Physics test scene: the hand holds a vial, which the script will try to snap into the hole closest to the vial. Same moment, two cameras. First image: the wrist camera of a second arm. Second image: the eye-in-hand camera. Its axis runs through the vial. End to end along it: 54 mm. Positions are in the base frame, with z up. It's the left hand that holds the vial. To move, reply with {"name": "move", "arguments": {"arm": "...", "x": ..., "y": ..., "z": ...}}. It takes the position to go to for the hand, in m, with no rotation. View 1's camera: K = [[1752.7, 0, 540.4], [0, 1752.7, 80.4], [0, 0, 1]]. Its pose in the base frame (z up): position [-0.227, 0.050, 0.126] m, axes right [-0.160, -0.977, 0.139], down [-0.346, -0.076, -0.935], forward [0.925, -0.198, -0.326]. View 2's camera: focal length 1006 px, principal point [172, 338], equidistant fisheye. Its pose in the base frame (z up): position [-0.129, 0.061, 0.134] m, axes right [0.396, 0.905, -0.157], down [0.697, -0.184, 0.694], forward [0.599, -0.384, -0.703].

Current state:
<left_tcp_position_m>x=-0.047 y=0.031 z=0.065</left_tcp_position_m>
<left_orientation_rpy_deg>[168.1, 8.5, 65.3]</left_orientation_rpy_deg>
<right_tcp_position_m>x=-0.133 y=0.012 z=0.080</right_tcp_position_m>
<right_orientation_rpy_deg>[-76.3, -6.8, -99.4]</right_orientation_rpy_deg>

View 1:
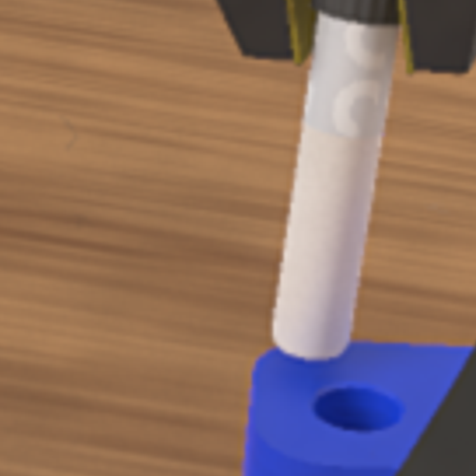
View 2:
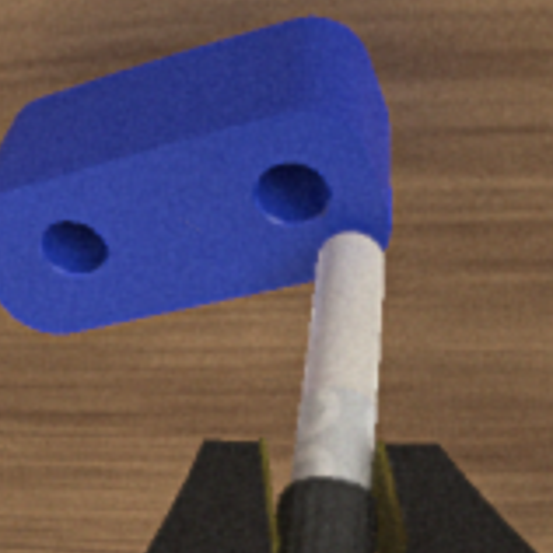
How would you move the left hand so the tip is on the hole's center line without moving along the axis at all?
{"name": "move", "arguments": {"arm": "left", "x": -0.057, "y": 0.026, "z": 0.065}}
